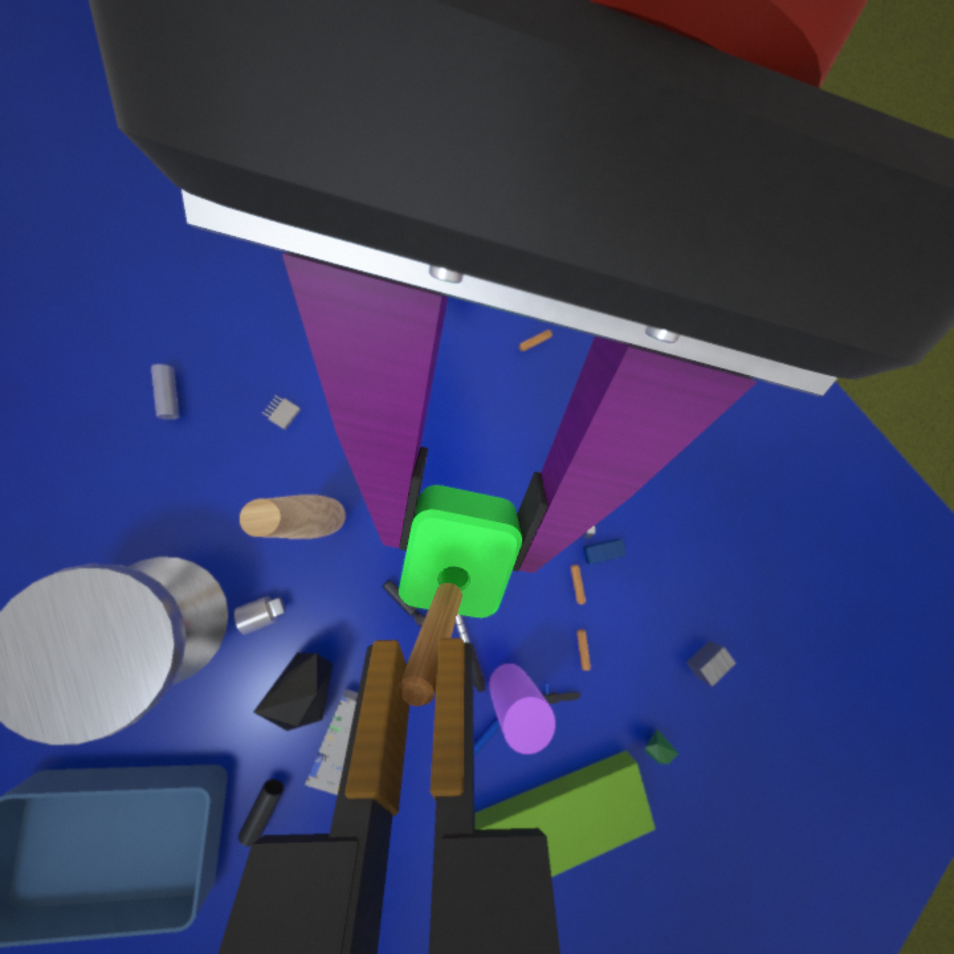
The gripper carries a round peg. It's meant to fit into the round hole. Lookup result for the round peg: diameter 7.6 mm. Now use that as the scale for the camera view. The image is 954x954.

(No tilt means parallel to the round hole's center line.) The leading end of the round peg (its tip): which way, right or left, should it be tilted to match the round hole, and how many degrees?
Left, 9°
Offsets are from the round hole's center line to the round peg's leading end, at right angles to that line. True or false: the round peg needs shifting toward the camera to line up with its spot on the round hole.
True
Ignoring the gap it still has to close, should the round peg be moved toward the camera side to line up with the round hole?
Yes
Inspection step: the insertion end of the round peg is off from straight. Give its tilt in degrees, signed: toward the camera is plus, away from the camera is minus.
-7°
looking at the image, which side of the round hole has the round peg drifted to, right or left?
left
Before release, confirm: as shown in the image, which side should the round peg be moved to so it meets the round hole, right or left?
Right
